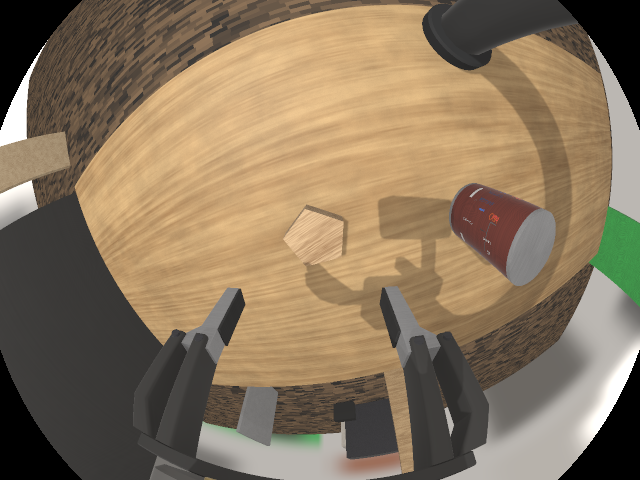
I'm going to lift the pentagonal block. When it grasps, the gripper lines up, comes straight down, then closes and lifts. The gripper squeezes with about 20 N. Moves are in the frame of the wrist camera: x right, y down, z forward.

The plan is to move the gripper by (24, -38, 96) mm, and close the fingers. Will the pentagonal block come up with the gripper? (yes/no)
no
